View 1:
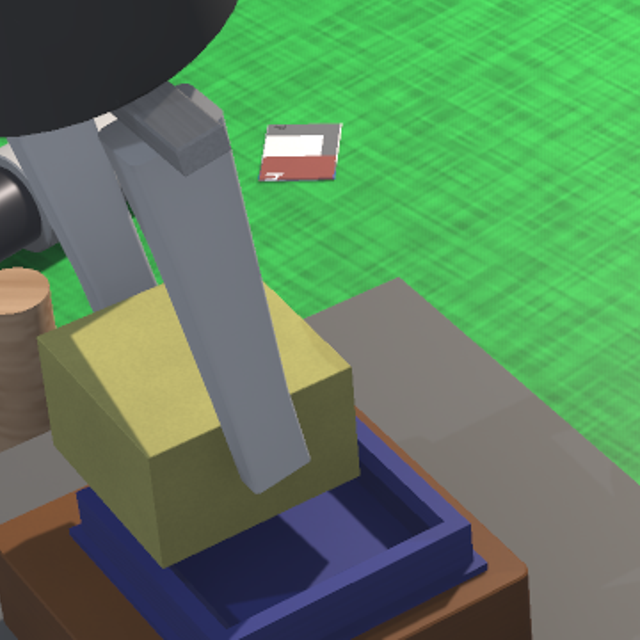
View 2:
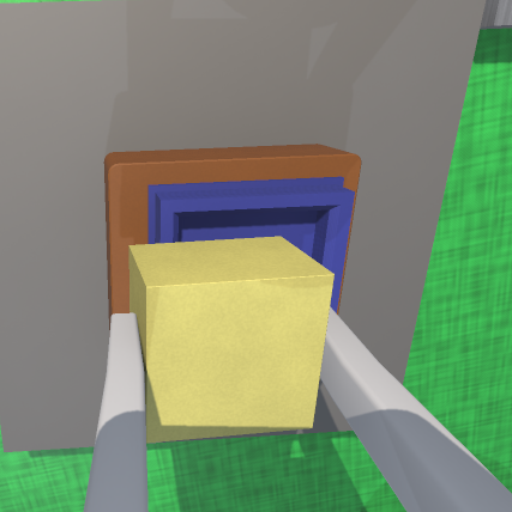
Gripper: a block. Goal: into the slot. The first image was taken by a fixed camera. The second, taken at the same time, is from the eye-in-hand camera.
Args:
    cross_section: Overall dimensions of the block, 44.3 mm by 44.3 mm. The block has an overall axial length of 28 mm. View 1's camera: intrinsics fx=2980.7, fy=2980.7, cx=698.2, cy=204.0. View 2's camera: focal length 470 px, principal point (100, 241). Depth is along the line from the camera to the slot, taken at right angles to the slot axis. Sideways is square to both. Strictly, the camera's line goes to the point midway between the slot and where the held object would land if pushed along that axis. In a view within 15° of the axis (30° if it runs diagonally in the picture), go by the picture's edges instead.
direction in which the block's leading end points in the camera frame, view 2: [-0.08, -0.33, 0.94]
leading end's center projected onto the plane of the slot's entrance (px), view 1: (208, 476)
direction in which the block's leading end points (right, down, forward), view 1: [-0.01, 0.80, 0.60]
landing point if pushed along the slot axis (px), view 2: (199, 303)
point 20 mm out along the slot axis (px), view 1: (261, 429)
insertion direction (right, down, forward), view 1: [0.01, 0.81, 0.58]
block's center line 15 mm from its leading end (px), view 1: (199, 403)
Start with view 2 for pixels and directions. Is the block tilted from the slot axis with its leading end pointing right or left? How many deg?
2 degrees left
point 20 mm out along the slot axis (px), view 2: (277, 316)
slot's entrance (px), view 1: (271, 507)
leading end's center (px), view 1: (206, 460)
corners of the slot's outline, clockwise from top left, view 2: (180, 218), (333, 211), (314, 345), (176, 352)
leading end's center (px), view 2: (202, 309)
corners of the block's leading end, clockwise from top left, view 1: (53, 445), (245, 360), (360, 476), (163, 569)
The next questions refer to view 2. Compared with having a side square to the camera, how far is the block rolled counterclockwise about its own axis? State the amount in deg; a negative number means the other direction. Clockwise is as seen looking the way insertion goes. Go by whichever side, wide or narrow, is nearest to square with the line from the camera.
-30
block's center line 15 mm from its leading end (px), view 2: (218, 335)
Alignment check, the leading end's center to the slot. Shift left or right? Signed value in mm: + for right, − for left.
16.2
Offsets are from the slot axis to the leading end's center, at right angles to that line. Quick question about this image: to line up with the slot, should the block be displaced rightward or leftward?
It should be displaced rightward.
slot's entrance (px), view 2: (251, 285)
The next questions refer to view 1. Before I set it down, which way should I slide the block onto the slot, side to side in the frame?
Right
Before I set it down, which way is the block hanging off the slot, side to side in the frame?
Left
